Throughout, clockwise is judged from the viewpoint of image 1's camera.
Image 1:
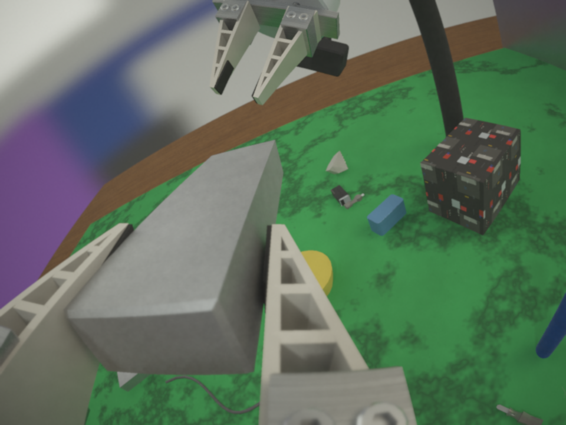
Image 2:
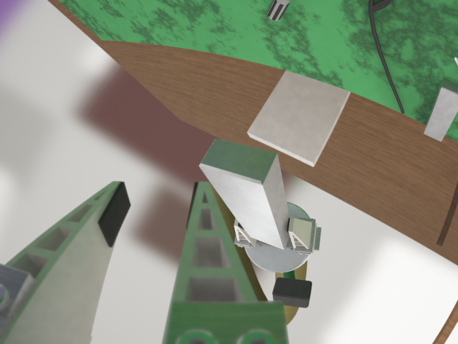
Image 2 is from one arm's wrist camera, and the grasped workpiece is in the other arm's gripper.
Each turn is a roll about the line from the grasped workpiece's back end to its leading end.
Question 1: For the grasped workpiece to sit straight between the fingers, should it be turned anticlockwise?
no
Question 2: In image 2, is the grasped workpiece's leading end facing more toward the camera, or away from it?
toward
